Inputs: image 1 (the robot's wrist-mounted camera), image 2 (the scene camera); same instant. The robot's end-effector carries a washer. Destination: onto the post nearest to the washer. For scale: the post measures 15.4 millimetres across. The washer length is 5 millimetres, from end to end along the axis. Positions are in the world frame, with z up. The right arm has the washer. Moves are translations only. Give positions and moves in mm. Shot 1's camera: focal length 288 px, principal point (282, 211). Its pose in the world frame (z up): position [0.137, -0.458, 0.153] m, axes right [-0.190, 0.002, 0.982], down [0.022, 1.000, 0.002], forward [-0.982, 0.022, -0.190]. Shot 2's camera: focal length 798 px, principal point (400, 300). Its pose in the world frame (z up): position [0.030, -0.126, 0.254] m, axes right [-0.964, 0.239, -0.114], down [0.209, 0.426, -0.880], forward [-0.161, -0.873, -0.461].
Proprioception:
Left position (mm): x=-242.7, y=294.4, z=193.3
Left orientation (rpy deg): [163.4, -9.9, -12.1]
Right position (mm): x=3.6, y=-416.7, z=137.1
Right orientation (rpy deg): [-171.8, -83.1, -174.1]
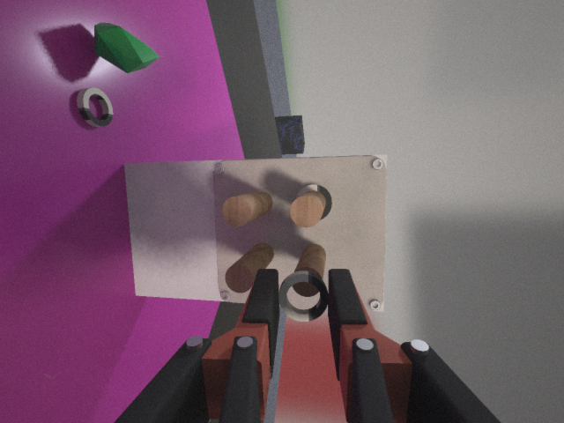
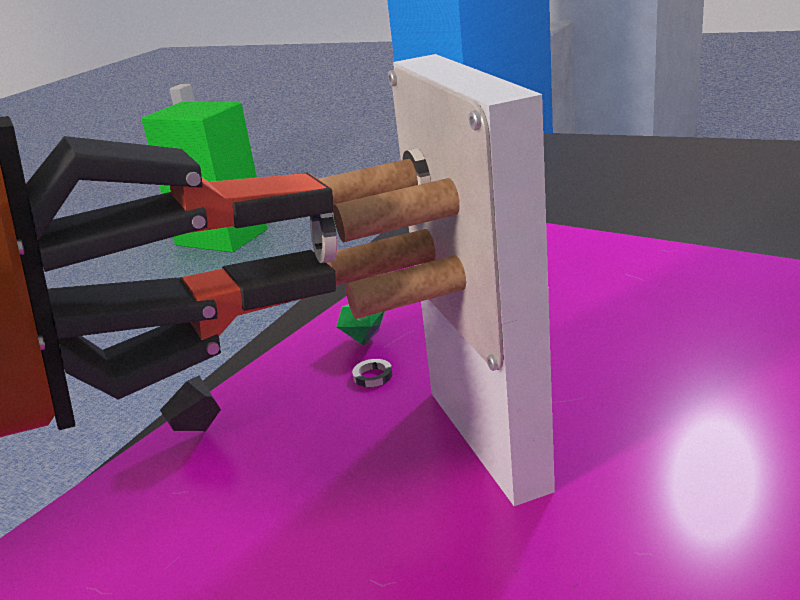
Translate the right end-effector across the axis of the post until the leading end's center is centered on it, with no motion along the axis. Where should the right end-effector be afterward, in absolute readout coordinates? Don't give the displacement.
x=4.0, y=-420.6, z=138.1
